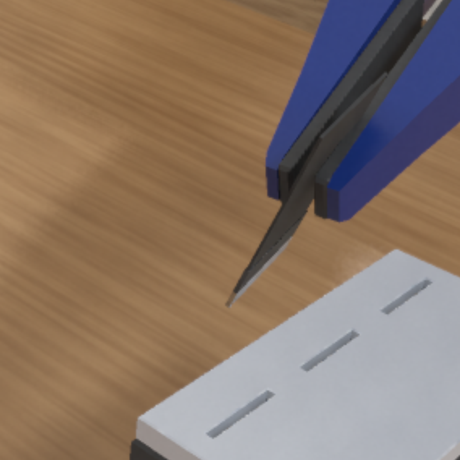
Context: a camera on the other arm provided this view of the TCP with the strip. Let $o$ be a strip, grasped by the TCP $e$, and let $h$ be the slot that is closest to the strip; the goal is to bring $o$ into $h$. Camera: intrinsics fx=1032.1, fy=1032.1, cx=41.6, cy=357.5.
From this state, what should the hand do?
Tilt the strip's rear end 12.6 degrees left and 19.7 degrees farther from the camera, pivoting on its tip. Turn it 7.9 degrees clockwise, as seen from its rear end. Shift the strip 1.7 mm right and 1.5 mm closer to the camera. Then guide it straight in.
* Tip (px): [255, 276]
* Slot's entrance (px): [241, 412]
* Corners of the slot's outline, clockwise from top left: [205, 432], [268, 388], [275, 393], [213, 437]
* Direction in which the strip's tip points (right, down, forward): [-0.15, 0.49, 0.86]
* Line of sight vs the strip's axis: 39.7 degrees
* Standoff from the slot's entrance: 27.2 mm
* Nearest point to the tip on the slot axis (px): [265, 282]
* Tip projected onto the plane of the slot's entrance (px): [233, 405]
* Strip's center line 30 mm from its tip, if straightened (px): [286, 100]
